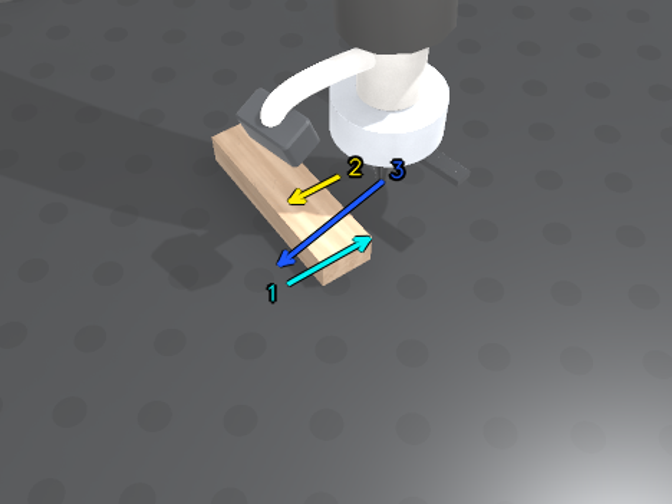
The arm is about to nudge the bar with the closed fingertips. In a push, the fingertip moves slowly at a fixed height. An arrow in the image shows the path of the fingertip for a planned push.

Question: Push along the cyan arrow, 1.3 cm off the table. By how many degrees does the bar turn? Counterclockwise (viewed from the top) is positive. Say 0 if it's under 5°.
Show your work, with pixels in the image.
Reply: The push goes from (289, 283) to (368, 239).
In the image, it goes mostly right.
The center of mass is at (288, 196).
The push's line passes below the center of mass.
Pushing right, below the center of mass, turns it counterclockwise.
Answer: 27
